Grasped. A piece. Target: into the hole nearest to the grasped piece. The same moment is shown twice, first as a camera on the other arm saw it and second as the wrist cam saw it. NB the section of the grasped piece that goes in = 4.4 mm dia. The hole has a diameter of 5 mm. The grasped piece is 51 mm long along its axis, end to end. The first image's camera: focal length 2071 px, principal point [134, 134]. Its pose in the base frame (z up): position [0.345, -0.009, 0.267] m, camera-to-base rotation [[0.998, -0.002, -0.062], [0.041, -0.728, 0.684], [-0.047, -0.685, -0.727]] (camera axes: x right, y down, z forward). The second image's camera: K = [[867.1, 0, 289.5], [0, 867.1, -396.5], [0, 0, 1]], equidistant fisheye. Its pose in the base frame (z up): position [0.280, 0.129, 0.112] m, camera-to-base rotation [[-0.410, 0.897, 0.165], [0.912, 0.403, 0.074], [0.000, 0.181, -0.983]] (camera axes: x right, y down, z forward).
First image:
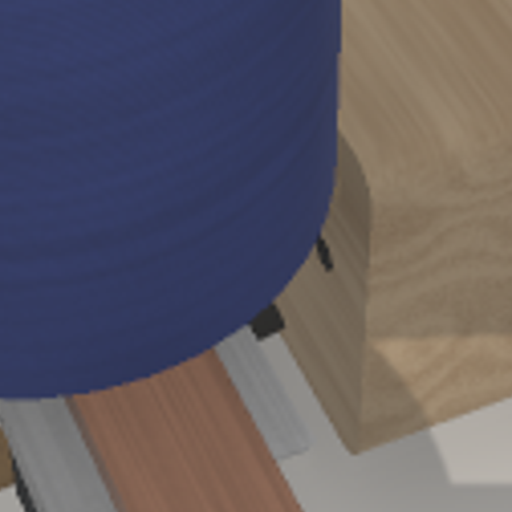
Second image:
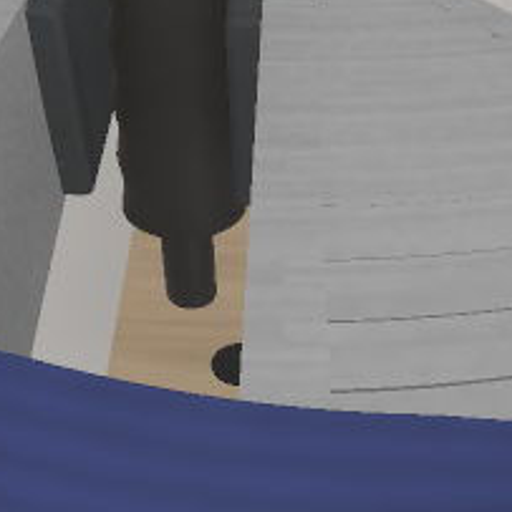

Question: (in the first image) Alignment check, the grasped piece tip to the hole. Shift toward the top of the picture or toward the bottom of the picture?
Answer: up
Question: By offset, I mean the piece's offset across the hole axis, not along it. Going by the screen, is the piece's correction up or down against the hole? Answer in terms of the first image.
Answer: The correction is up on the screen.
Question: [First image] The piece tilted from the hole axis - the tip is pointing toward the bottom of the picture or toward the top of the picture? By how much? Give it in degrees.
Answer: 8° up
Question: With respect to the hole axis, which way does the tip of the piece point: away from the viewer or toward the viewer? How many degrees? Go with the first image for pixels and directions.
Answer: 10° toward
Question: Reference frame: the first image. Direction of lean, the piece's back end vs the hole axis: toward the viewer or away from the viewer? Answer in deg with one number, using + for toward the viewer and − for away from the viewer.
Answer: -10
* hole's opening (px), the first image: [323, 252]
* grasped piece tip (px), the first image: [278, 311]
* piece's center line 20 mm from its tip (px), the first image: [133, 386]
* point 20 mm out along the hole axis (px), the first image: [174, 304]
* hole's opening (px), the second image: [238, 364]
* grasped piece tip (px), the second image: [191, 294]
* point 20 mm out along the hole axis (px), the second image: [229, 246]
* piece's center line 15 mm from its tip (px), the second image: [181, 165]
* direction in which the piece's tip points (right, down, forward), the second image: [0.01, 1.00, -0.05]
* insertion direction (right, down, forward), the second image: [0.00, 0.98, 0.18]
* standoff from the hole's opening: 8.0 mm
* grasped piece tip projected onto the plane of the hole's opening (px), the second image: [197, 336]
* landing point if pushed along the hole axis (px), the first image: [336, 290]
